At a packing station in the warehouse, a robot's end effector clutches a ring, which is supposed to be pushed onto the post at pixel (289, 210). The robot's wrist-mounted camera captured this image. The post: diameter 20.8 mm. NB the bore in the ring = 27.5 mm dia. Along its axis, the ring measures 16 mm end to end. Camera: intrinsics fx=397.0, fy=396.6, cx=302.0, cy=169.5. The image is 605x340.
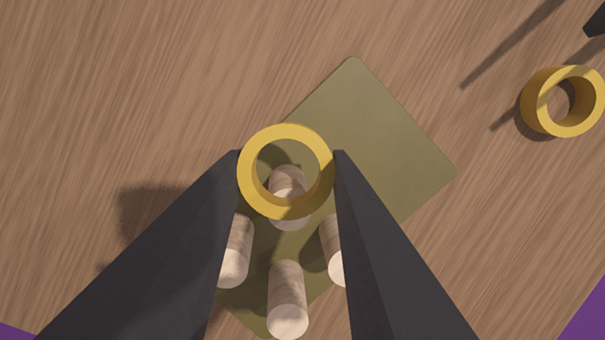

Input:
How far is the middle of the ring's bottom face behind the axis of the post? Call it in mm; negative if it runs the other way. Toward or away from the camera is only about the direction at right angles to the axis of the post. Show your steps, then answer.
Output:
Leading end at x=287, y=167, post at x=289, y=210
Gap along the axis ≈ 5.1 mm
Pushed straight on, it lands at x=287, y=164
Its miss has a component of 45.8 px toward the viewer
Scale that way ≈ 2.12 px/mm
Offset = 45.8 / 2.12 = 21.6 mm
So: -21.6
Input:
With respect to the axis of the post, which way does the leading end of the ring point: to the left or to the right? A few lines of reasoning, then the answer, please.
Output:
Leading end at x=287, y=167
10 mm back along its center line: x=286, y=170
If it were straight, that would be at x=288, y=172
The difference has a component of 1.2 px to the left
At about 2.45 px/mm, that's 1.2 / 2.45 = 0.5 mm
Its tail end leans asin(0.5 / 10) = 3° that way, so its leading end points to the right
So: Right
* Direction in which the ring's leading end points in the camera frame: [0.00, -0.16, 0.99]
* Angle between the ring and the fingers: 14°
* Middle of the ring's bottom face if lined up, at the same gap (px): x=289, y=214
